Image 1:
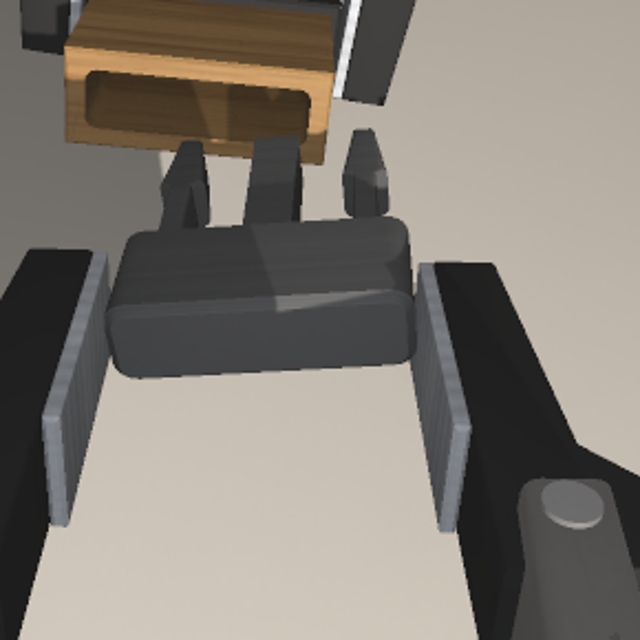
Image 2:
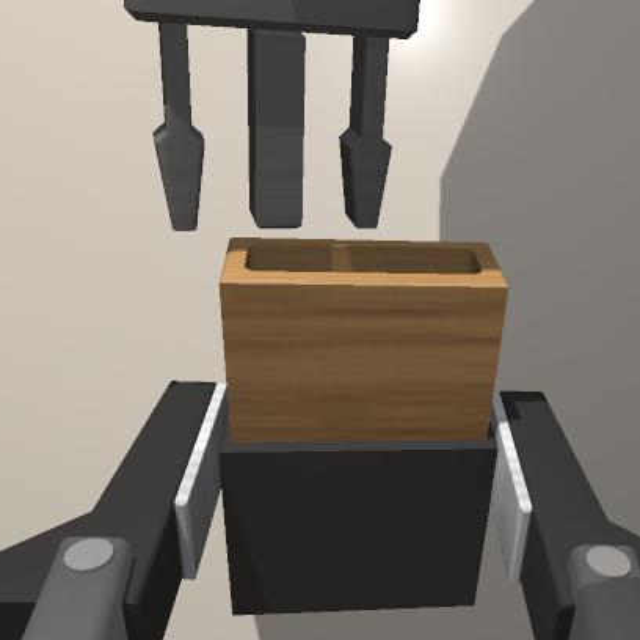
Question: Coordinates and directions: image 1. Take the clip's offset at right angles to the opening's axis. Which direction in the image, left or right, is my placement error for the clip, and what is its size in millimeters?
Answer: Right, 12 mm
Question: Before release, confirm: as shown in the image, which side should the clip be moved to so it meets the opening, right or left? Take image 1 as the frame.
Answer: Left
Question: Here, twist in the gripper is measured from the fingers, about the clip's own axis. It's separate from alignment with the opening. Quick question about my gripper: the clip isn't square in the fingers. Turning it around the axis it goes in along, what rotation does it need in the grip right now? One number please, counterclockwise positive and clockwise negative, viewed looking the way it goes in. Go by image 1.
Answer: -8°
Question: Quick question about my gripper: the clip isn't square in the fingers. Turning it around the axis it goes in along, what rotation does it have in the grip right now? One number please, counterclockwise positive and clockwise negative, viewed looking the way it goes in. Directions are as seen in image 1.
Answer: 8°
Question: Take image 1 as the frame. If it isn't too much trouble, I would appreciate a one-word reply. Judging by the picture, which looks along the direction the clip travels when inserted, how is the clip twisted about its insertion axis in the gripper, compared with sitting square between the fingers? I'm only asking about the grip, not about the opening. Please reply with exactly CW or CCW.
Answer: CCW
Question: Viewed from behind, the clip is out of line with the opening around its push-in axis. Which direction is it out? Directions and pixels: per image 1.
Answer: Counterclockwise
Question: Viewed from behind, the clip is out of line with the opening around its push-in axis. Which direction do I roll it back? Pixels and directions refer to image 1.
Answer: Clockwise
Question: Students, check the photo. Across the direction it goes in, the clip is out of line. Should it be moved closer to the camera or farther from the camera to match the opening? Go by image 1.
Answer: Closer
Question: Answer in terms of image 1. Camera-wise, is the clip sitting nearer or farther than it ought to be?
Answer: farther
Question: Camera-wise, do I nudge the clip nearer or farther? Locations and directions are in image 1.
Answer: nearer
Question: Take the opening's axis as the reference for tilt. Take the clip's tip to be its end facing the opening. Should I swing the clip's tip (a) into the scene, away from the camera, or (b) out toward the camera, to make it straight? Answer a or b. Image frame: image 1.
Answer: a
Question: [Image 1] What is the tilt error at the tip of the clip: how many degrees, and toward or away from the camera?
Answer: 4° toward the camera
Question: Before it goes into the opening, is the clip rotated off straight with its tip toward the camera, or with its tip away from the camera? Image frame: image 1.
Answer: It's rotated with its tip toward the camera.
